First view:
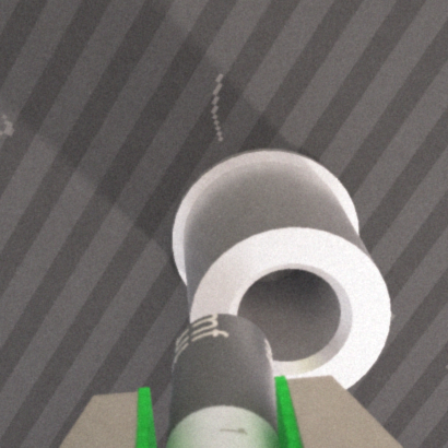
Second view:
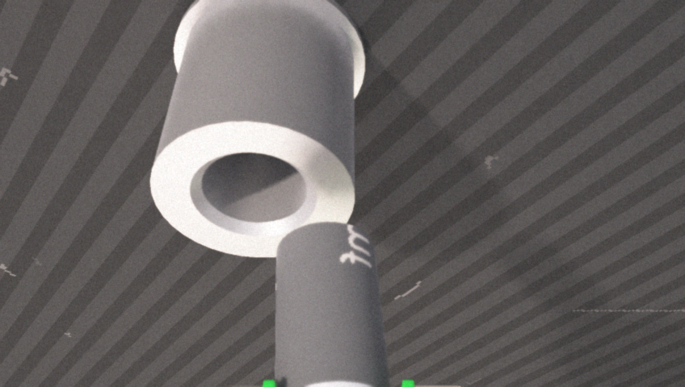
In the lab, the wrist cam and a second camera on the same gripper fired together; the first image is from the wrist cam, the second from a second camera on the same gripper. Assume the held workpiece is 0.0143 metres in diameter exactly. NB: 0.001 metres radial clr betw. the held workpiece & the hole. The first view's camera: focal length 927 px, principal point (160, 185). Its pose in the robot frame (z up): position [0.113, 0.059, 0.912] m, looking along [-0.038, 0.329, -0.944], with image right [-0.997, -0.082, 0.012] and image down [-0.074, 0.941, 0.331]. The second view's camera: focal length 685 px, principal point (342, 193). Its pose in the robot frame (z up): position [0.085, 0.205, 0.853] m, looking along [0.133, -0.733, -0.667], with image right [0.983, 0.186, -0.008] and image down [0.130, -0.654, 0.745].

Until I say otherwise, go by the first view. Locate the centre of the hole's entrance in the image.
(290, 320)
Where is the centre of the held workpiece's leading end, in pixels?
(222, 355)
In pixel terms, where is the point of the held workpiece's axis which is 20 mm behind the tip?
(223, 436)
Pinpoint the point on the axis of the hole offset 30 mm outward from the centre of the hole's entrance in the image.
(324, 432)
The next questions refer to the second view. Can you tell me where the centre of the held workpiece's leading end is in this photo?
(325, 250)
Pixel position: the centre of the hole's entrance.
(253, 197)
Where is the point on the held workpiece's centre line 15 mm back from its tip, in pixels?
(330, 342)
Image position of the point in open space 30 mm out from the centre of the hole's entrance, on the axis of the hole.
(230, 376)
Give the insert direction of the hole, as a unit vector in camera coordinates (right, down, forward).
[0.01, -0.75, 0.67]
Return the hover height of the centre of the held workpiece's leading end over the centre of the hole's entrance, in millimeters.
9.8 mm
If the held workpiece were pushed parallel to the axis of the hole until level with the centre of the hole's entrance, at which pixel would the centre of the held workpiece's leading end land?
(327, 200)
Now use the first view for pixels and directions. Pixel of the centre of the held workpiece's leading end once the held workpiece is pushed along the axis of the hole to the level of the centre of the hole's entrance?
(217, 324)
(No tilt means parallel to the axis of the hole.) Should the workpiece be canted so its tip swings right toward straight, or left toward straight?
Left
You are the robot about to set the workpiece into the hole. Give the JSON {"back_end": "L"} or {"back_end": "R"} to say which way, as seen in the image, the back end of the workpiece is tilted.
{"back_end": "L"}
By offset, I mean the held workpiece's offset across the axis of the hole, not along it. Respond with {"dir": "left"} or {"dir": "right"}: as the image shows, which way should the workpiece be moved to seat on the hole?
{"dir": "right"}
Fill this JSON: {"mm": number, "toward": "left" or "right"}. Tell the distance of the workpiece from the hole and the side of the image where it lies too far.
{"mm": 11.2, "toward": "left"}
